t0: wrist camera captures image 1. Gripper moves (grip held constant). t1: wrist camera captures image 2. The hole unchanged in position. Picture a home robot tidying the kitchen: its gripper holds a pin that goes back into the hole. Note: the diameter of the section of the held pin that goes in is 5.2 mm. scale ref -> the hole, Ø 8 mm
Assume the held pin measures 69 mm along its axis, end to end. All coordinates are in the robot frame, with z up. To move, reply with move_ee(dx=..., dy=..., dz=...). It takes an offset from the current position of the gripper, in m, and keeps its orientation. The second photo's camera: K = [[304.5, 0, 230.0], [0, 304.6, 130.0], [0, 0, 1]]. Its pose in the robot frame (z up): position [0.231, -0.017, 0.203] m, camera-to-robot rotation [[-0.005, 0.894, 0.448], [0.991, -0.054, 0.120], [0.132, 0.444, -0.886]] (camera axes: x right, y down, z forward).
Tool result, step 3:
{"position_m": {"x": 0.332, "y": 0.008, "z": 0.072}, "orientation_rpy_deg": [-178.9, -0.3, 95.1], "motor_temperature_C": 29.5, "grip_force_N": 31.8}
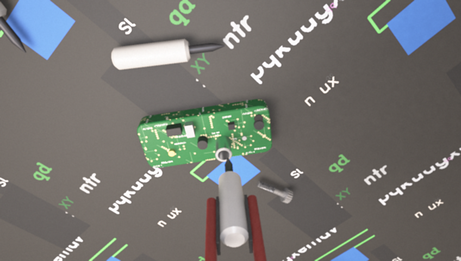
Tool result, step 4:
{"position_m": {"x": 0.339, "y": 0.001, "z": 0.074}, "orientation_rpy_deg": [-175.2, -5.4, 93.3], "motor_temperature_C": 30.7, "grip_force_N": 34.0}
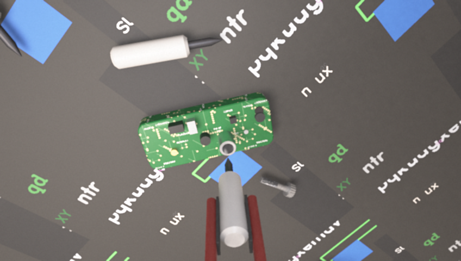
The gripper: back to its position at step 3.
move_ee(dx=-0.007, dy=0.007, dz=-0.002)
